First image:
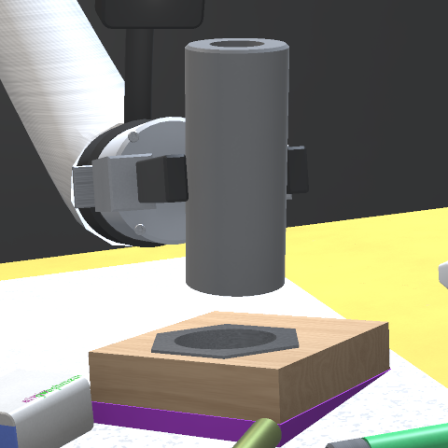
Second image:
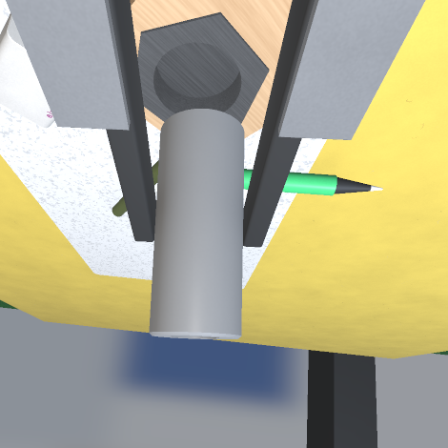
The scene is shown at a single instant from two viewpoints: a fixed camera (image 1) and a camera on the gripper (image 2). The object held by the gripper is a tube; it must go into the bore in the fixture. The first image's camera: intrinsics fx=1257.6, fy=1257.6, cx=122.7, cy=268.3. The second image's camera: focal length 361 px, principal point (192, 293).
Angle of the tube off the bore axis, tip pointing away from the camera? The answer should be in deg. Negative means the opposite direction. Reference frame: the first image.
9
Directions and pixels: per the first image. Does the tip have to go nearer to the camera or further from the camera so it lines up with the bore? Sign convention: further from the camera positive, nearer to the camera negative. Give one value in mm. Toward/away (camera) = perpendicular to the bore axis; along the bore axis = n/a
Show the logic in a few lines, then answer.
The first image: tip at (235, 281), bore at (225, 338)
The second image: tip at (202, 136), bore at (197, 85)
Let g be the gap along the axis, d the offset away from the first image's camera, and s the offset to the right in the first image
s ≈ 4.5 mm
In the first image it looks 20.7 mm out along the axis: 0.98 g + 0.19 d = 20.7
In the second image it looks 18.8 mm out along the axis: 0.66 g - 0.73 d + 0.16 s = 18.8
Solving: g = 22.1 mm, d = -4.8 mm
=> 4.8
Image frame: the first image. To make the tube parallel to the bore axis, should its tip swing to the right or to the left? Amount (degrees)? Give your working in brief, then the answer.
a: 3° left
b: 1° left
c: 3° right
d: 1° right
Tip at (235, 281)
50 mm back along its center line: (236, 145)
If it were straight, that would be at (229, 143)
The difference has a component of 6.6 px to the right
At about 2.83 px/mm, that's 6.6 / 2.83 = 2.3 mm
Its back end leans asin(2.3 / 50) = 3° that way, so its tip points to the left
=> c
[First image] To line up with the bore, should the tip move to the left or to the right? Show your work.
Tip at (235, 281), bore at (225, 338)
Gap along the axis ≈ 22.1 mm
Pushed straight in, it lands at (237, 340)
Its miss has a component of 12.2 px to the right
Scale that way ≈ 2.73 px/mm
Offset = 12.2 / 2.73 = 4.5 mm
=> left
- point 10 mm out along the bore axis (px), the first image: (224, 312)
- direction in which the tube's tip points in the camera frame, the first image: [0.02, 0.96, 0.29]
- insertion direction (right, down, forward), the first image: [0.05, 0.99, 0.13]
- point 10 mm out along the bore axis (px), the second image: (196, 103)
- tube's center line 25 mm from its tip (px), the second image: (200, 191)
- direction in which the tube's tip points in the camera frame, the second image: [0.04, -0.99, 0.16]
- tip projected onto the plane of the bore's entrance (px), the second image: (204, 96)
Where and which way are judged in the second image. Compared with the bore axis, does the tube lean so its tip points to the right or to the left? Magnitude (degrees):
1° left
